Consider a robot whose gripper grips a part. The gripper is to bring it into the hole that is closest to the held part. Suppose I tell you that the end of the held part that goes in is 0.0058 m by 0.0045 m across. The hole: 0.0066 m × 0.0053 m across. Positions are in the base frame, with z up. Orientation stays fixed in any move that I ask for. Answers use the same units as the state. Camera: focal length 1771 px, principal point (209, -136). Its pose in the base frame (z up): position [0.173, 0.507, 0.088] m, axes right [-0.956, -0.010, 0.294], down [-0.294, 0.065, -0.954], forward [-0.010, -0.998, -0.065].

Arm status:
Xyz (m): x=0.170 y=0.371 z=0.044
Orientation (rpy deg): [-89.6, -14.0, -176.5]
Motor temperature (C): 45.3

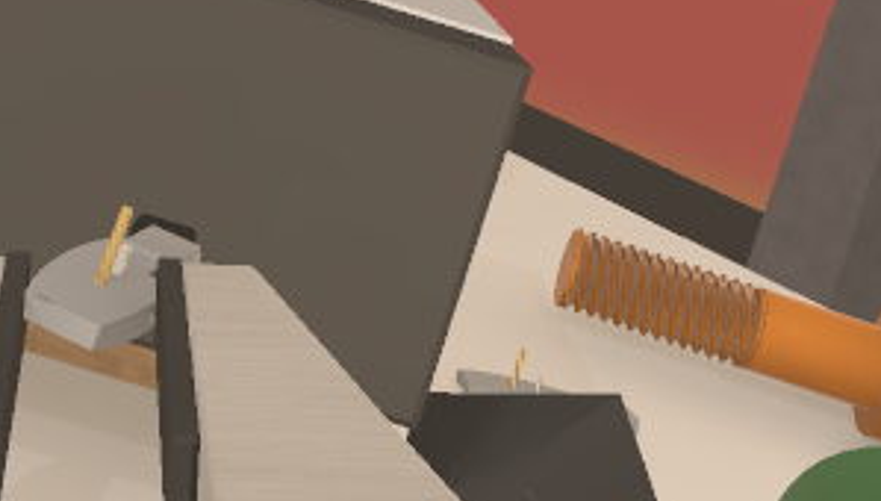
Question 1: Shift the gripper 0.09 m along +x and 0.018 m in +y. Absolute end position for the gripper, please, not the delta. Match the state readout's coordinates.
x=0.260 y=0.389 z=0.044

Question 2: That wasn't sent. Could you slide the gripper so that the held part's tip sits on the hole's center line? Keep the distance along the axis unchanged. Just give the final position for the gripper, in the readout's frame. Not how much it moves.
x=0.170 y=0.371 z=0.041
